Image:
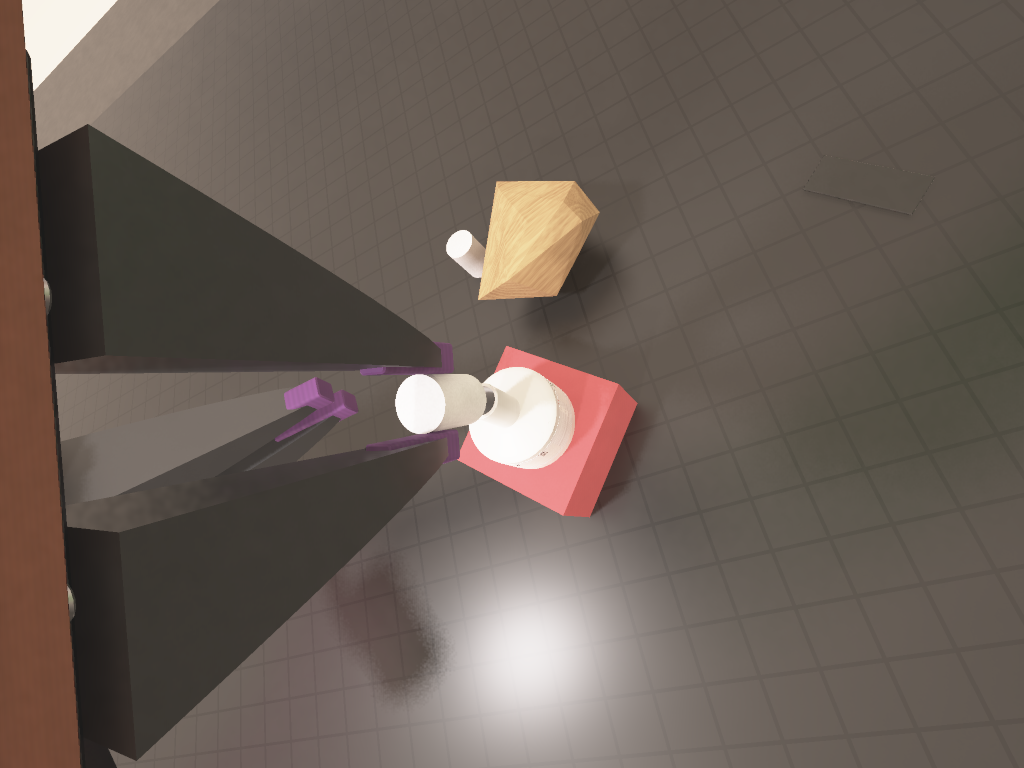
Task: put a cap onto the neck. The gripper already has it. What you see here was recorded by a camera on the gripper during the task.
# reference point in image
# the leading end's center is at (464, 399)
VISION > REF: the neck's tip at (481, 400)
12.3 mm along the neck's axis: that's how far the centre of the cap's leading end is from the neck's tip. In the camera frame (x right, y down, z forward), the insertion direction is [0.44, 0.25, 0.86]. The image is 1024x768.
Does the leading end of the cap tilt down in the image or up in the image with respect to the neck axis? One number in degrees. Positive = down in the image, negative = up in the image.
-15
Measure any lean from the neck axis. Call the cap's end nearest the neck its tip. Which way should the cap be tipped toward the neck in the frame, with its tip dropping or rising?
dropping
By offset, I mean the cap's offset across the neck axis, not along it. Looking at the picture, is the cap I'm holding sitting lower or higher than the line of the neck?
lower
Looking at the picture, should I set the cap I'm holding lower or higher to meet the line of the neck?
higher
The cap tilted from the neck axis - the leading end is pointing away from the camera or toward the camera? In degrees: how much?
away, 9°
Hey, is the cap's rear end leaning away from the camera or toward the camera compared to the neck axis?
toward
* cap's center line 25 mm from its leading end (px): (421, 404)
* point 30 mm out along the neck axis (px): (434, 378)
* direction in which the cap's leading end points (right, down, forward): [0.41, -0.04, 0.91]
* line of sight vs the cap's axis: 30°
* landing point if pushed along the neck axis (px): (481, 407)
